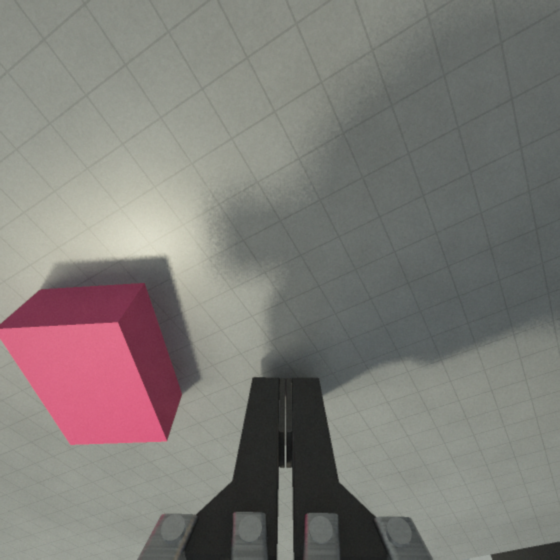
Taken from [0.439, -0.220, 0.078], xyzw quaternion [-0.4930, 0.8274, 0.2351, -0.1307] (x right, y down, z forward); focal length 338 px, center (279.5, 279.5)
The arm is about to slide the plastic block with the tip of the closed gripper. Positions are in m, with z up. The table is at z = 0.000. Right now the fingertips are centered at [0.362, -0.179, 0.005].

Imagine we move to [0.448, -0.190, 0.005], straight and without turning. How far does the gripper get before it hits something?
All the way

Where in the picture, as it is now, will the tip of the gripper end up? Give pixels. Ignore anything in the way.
[126, 111]

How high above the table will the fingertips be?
0.005 m
